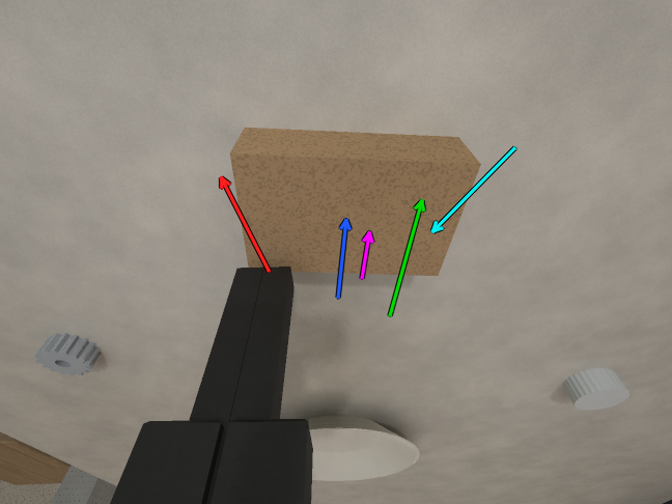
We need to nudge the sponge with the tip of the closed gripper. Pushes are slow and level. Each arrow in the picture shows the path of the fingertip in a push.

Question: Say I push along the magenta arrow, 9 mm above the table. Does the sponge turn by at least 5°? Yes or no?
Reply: Yes
